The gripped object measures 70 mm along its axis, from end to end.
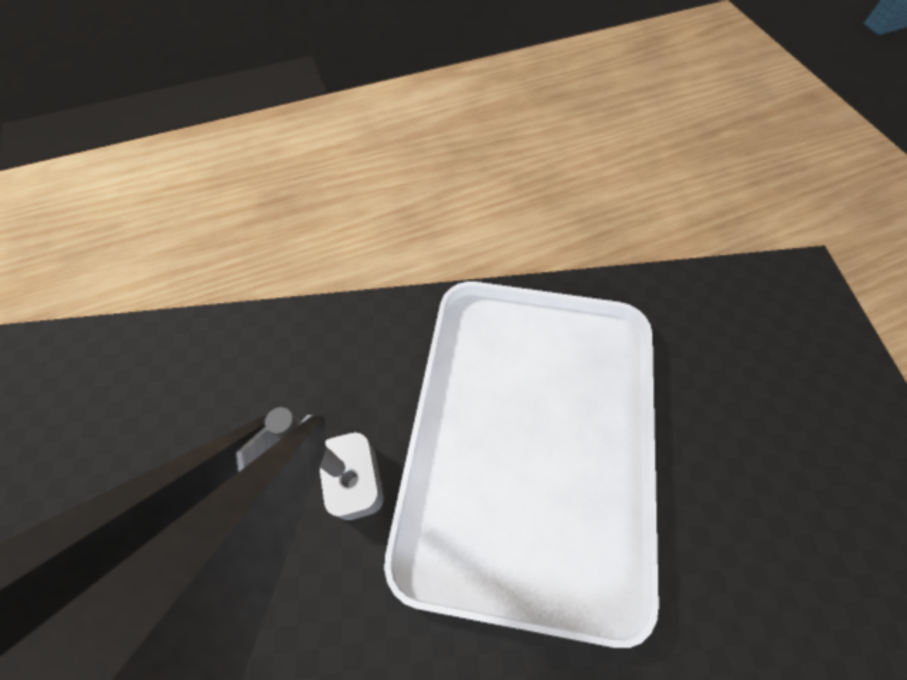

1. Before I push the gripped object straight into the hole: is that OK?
Yes. It's lined up and straight, so slide it straight in.
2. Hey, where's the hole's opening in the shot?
(348, 478)
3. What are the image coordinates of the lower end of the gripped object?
(336, 468)
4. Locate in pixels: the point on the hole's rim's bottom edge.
(347, 487)
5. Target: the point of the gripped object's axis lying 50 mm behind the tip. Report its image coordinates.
(299, 437)
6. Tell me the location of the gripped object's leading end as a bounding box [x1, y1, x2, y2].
[327, 459, 345, 477]
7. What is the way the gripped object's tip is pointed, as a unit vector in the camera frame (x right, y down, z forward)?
[0.00, 0.44, 0.90]
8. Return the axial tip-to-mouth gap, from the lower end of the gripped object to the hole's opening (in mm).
24 mm
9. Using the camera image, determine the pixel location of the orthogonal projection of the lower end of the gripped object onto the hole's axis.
(336, 468)
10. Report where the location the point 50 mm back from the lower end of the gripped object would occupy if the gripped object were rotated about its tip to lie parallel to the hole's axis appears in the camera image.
(300, 437)
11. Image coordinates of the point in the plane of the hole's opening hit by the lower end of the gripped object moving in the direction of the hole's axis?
(348, 478)
